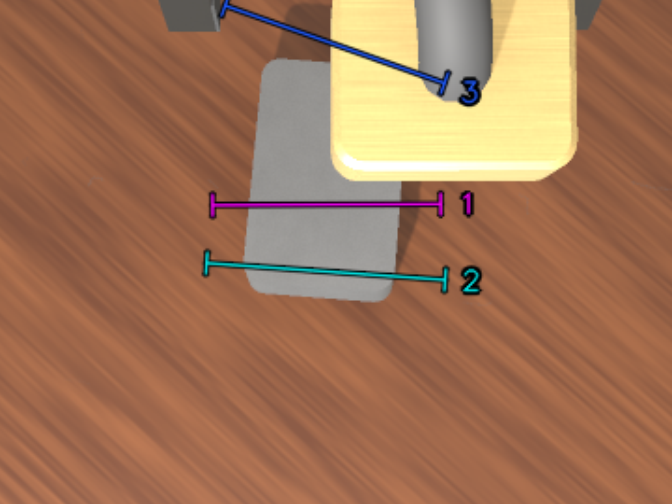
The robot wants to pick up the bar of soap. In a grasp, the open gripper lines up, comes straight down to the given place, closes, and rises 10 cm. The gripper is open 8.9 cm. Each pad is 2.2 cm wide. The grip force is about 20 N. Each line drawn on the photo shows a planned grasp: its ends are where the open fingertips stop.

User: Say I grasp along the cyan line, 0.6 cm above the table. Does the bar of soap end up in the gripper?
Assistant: Yes
